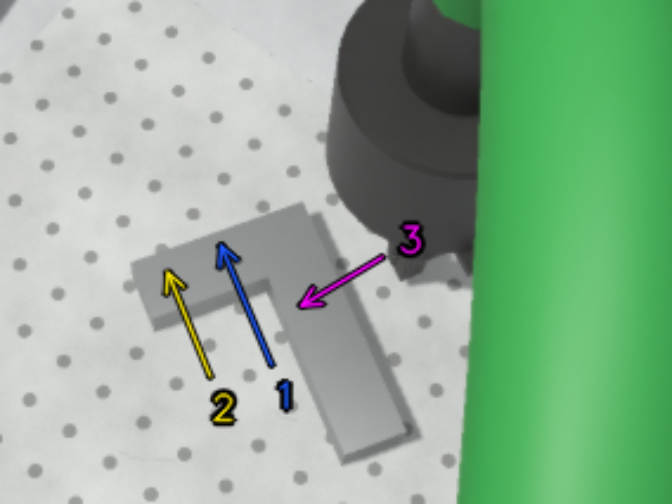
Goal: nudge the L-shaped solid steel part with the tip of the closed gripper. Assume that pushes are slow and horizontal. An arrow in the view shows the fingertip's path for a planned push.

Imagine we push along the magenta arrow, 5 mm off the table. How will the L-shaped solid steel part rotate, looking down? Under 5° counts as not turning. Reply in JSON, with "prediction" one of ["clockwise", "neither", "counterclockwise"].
{"prediction": "neither"}

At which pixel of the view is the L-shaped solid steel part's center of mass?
[282, 313]

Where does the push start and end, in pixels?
From [382, 257] to [301, 305]
